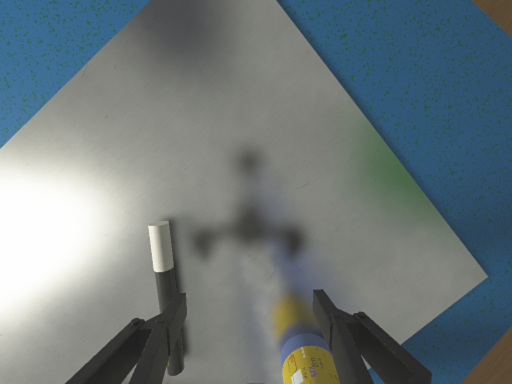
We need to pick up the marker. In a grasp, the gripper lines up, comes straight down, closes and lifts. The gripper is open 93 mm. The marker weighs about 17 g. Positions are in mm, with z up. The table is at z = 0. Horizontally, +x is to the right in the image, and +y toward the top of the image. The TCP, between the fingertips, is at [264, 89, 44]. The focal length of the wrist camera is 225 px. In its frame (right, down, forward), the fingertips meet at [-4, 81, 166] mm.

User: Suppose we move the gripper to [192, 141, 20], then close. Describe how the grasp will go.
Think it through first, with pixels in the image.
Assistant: Open fingertips: [100, 225] and [217, 223]
Their height above the table: 20 mm
Way in: clear.
Between the pads: nothing. They close 4 mm short of it.
Answer: The fingers miss it, and close on air.

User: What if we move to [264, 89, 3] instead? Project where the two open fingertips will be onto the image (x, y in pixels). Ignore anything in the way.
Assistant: [198, 276] and [300, 273]

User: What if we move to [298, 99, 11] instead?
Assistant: [235, 268] and [340, 265]
